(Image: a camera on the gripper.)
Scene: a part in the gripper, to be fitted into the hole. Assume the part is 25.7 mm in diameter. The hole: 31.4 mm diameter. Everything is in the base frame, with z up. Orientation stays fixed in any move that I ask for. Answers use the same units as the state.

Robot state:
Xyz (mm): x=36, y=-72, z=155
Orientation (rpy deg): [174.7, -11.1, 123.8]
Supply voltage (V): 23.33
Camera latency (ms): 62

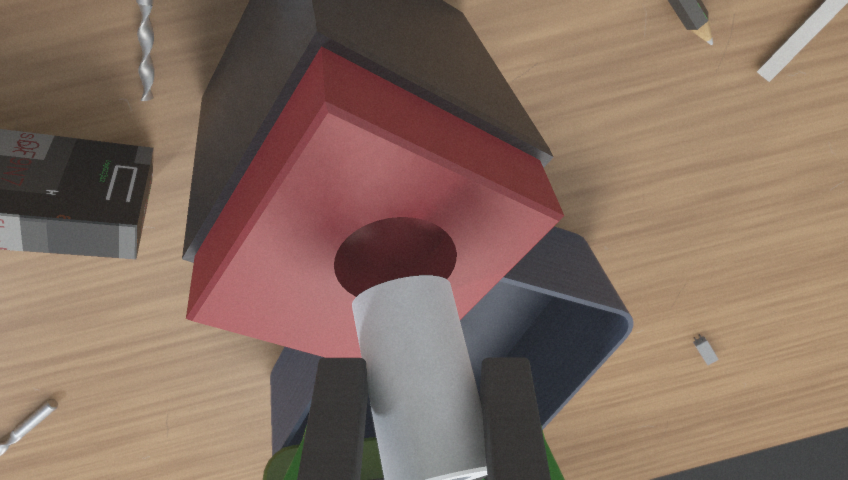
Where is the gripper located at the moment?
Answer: x=36, y=-72, z=155
